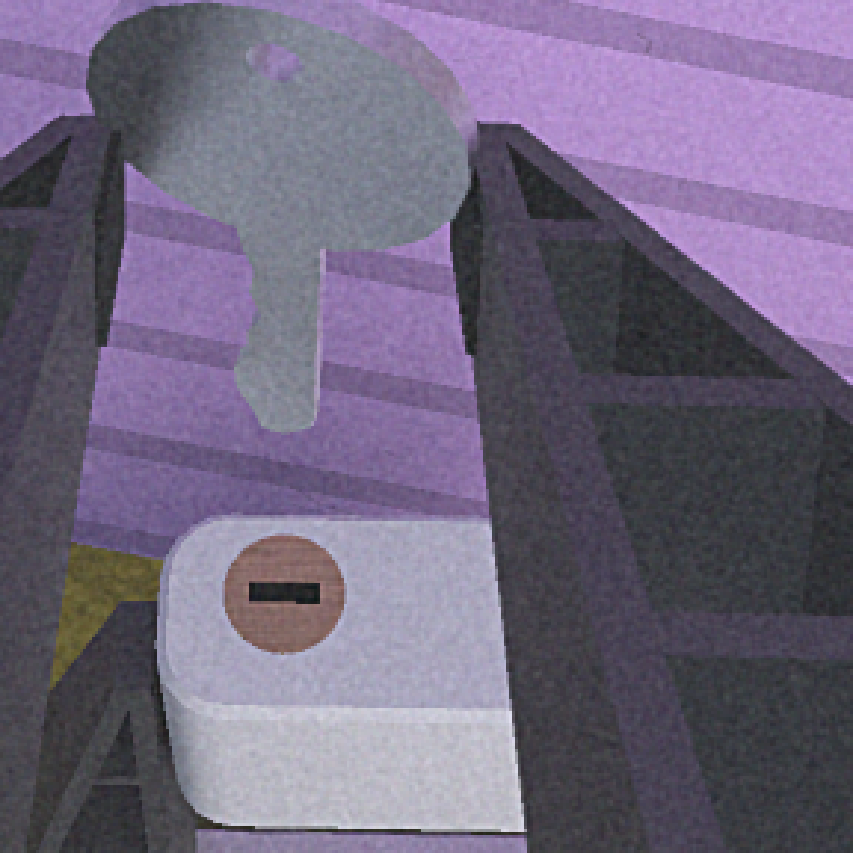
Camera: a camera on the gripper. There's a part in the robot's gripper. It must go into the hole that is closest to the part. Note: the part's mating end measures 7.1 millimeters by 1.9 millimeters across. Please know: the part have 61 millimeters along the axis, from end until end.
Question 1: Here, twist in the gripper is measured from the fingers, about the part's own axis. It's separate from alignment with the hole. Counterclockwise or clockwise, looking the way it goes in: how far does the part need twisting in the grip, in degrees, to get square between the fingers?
counterclockwise, 15 degrees
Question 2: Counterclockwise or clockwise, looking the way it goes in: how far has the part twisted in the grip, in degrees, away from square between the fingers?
clockwise, 15 degrees
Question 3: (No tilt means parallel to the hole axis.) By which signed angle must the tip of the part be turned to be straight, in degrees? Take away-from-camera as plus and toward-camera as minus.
-2°
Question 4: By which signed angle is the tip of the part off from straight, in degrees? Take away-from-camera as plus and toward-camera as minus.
+2°
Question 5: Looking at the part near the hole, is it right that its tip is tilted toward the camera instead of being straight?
No
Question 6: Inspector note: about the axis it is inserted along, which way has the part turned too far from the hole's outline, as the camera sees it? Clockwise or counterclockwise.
clockwise
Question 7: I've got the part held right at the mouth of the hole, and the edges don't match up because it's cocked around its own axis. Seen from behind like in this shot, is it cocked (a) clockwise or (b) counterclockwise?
a
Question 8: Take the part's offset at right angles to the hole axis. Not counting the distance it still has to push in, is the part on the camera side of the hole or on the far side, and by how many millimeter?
On the camera side, 4 mm.
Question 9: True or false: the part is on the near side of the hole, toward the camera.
True
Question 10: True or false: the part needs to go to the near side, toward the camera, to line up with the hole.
False
